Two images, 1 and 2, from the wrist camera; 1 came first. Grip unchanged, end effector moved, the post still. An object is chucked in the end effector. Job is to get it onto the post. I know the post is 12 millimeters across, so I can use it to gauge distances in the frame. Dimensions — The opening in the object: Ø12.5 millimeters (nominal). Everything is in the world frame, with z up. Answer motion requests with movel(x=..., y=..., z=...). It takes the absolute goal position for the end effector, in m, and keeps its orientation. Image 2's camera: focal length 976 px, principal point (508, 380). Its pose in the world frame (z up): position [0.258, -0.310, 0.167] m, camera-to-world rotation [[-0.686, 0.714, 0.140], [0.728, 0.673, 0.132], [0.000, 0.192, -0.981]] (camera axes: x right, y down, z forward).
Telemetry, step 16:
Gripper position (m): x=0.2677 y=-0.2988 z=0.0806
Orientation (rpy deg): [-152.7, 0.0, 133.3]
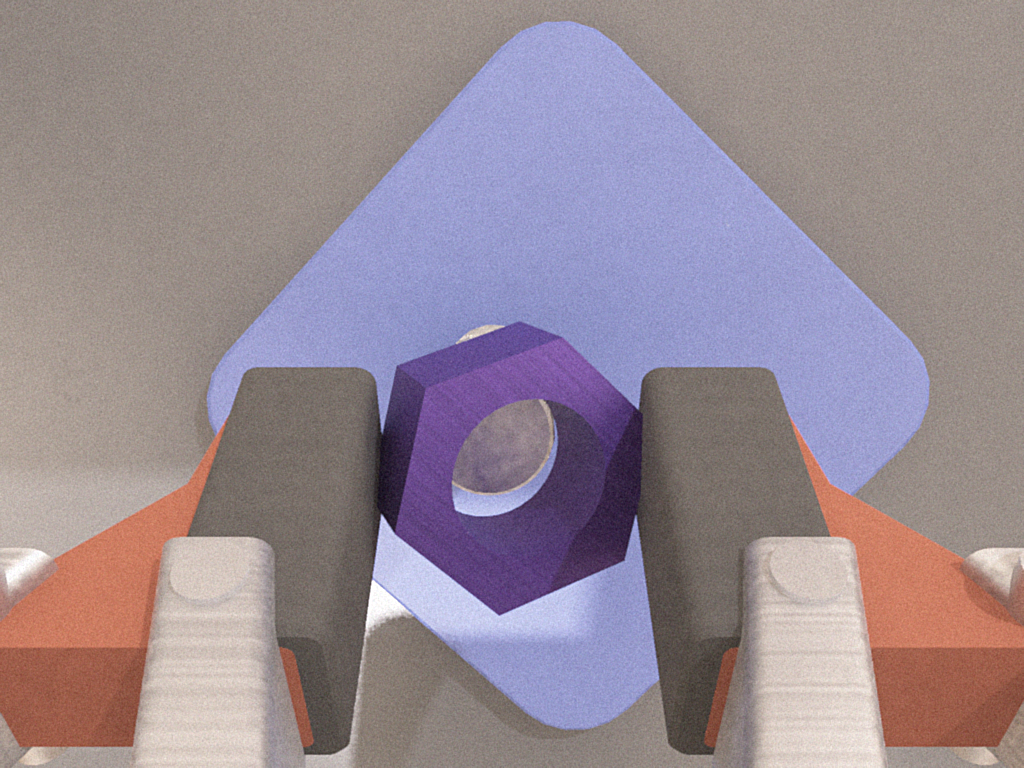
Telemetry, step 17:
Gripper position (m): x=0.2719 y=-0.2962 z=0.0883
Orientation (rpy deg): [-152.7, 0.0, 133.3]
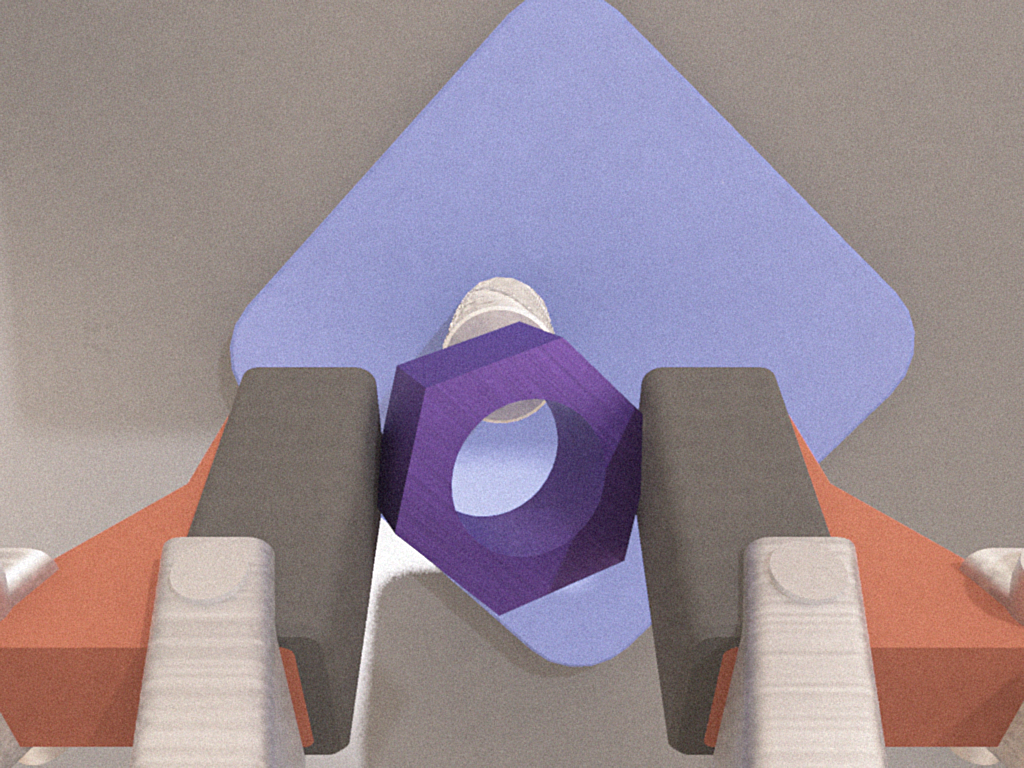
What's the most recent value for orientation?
[-152.7, 0.0, 133.3]

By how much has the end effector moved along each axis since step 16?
x=0.0042 y=0.0026 z=0.0077

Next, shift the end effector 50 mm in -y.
movel(x=0.2719, y=-0.3462, z=0.0883)
